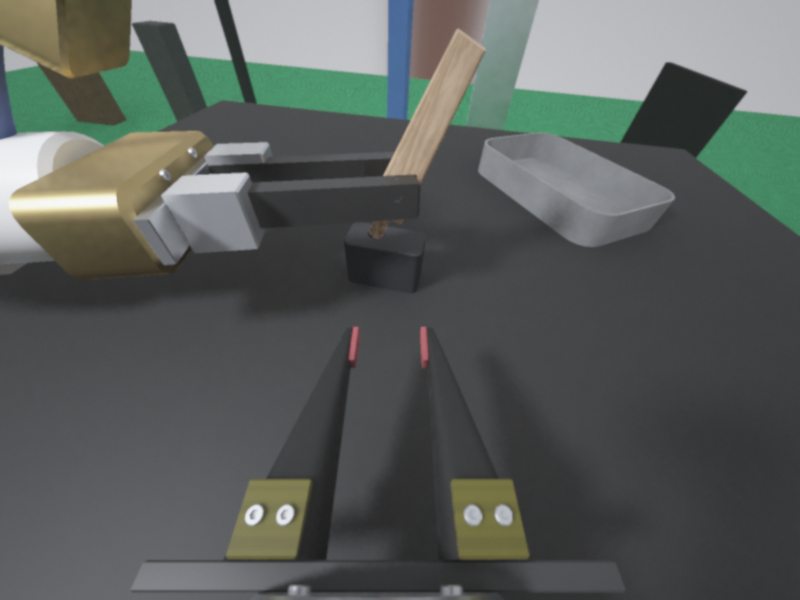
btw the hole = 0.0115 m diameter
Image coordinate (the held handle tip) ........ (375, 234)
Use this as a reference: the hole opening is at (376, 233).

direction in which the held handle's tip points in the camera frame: [-0.43, 0.57, 0.70]
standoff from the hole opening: 8 mm
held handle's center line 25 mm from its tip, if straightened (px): (374, 200)
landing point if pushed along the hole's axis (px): (375, 244)
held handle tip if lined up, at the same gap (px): (376, 223)
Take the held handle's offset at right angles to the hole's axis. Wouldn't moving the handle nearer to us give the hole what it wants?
No
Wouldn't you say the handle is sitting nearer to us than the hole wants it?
Yes
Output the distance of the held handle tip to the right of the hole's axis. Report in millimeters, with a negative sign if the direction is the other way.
-1
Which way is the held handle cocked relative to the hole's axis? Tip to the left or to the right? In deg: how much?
left, 22°
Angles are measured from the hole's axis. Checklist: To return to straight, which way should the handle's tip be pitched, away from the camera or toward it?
The tip should be pitched 4° toward the camera.
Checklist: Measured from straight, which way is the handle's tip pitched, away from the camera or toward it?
The tip is pitched 4° away from the camera.
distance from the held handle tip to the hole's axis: 13 mm
